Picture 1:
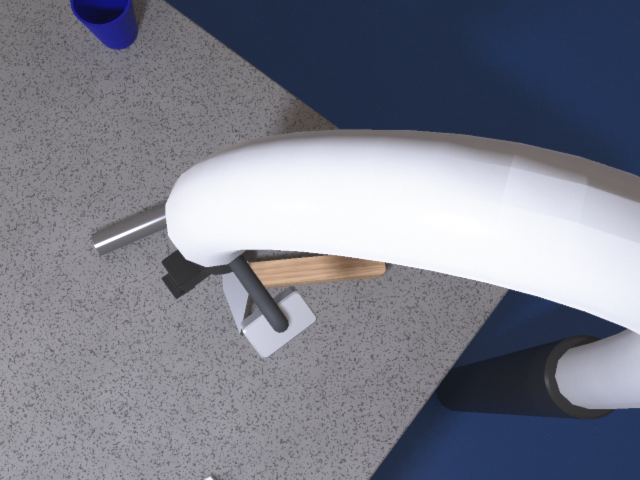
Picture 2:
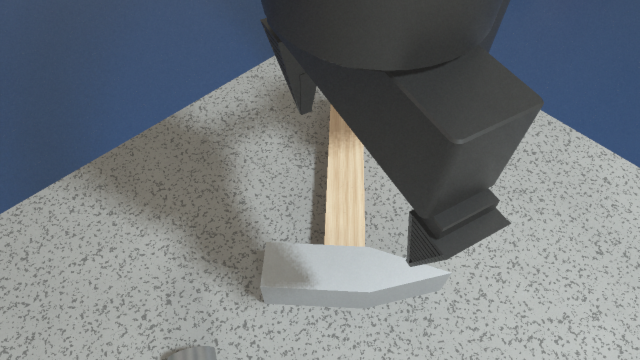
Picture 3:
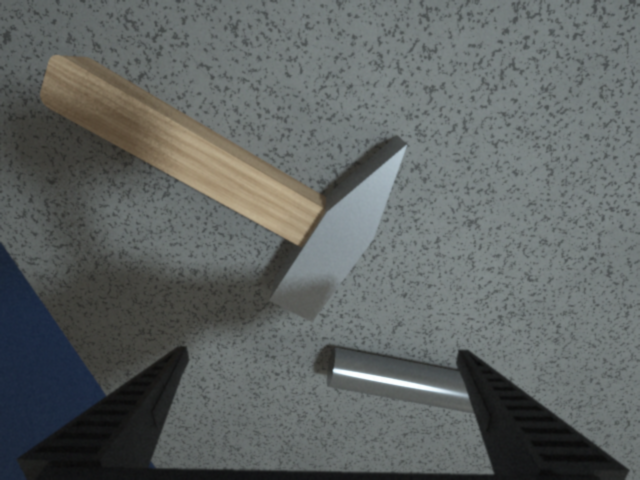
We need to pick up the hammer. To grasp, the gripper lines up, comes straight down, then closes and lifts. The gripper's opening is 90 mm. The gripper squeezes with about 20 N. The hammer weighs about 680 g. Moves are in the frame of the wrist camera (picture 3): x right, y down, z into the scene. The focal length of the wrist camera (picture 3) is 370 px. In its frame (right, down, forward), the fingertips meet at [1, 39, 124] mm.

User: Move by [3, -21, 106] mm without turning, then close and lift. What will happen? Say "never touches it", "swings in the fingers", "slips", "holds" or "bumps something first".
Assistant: swings in the fingers

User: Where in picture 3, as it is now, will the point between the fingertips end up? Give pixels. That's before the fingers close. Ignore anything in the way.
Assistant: [326, 268]
